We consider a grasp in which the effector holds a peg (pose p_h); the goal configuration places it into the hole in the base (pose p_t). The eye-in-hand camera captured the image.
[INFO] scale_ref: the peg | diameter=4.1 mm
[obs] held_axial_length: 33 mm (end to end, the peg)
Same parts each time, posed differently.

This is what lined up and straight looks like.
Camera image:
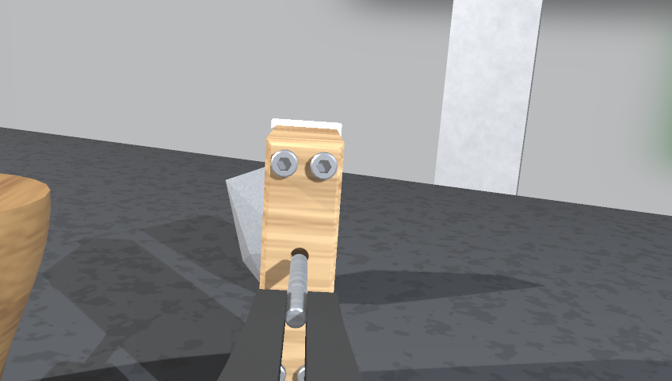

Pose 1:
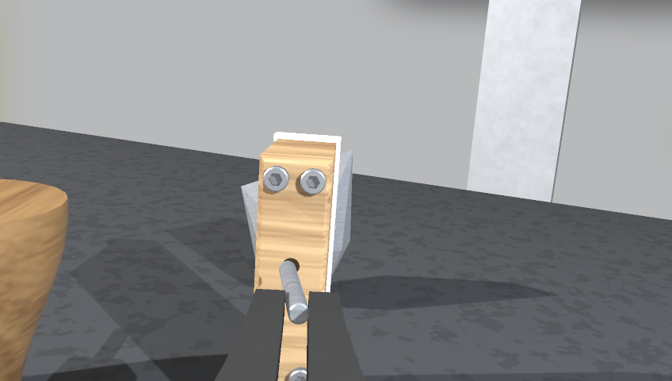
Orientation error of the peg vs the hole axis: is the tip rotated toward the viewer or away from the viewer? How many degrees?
7° away
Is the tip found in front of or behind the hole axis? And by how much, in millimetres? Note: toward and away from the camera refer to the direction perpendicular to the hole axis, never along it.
3.2 mm in front
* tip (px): (287, 268)
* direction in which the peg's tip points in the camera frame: [-0.16, -0.12, 0.98]

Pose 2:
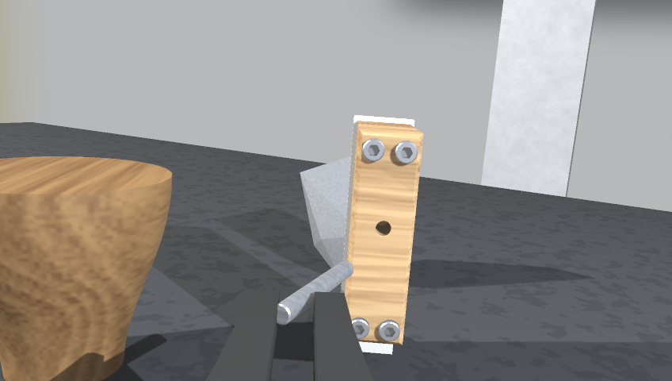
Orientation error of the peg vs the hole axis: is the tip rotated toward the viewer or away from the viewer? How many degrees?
4° away
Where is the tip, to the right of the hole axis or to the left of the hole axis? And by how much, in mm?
10.7 mm left
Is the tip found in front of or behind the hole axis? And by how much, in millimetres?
0.3 mm behind
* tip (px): (346, 268)
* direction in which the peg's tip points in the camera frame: [0.38, -0.14, 0.91]

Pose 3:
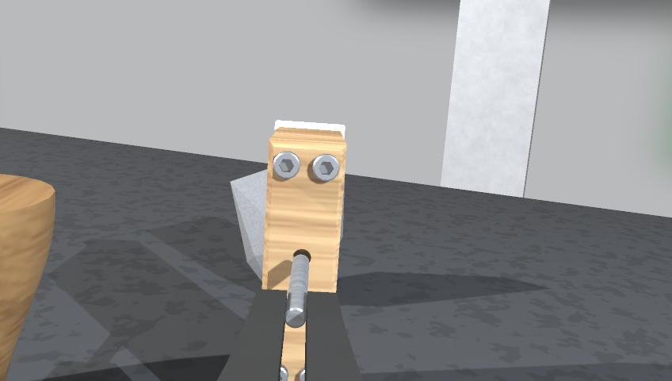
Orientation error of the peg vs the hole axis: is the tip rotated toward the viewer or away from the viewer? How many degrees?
0°
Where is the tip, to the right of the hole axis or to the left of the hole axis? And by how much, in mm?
0.1 mm left
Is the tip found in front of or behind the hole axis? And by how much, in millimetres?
0.2 mm in front
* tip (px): (300, 262)
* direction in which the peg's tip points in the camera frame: [-0.04, -0.19, 0.98]

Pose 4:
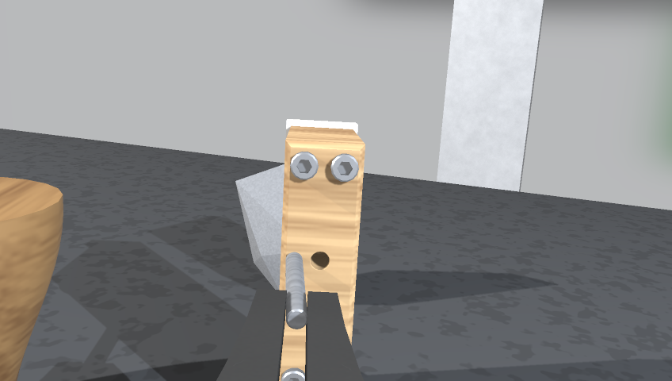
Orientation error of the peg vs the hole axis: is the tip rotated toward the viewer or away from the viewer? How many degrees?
1° toward
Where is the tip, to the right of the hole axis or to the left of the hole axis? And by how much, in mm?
6.3 mm left
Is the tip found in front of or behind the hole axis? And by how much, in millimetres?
0.4 mm in front
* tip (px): (294, 259)
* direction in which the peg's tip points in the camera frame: [-0.10, -0.22, 0.97]

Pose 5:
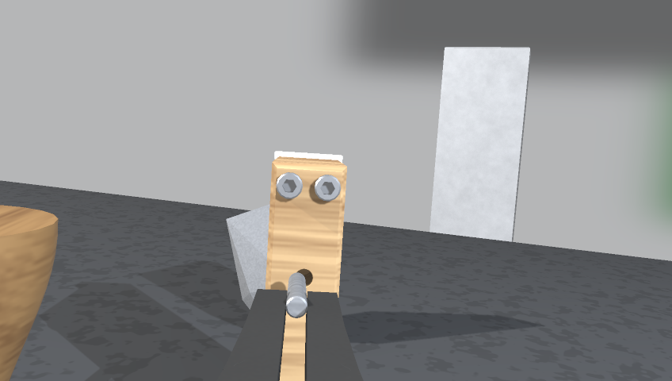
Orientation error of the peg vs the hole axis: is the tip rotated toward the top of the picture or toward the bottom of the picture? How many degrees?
6° down
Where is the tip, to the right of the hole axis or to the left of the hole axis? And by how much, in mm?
1.6 mm left
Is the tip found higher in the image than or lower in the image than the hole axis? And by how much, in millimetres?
0.7 mm higher
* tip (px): (297, 280)
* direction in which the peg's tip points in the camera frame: [-0.07, 0.01, 1.00]

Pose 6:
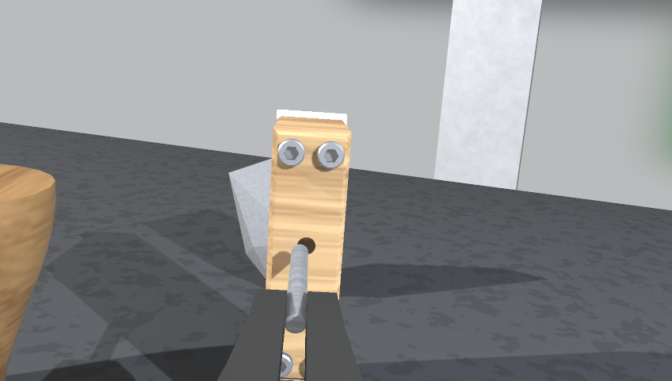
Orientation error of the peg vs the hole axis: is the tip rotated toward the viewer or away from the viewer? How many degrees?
6° toward
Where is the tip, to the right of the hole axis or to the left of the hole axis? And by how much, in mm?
1.6 mm left
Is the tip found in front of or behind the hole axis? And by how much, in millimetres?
0.0 mm
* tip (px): (299, 251)
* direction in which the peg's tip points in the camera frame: [-0.04, -0.31, 0.95]

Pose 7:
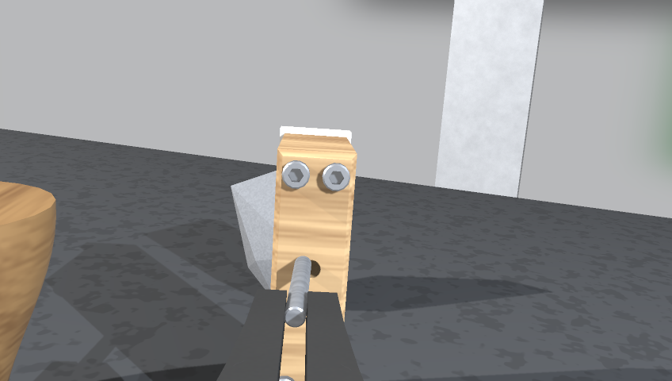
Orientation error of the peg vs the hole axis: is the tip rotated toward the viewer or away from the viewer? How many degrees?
1° away
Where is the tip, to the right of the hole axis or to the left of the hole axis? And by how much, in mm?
1.9 mm left
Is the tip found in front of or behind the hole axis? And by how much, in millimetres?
1.6 mm in front
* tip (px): (303, 263)
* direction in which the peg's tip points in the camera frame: [-0.02, -0.18, 0.98]
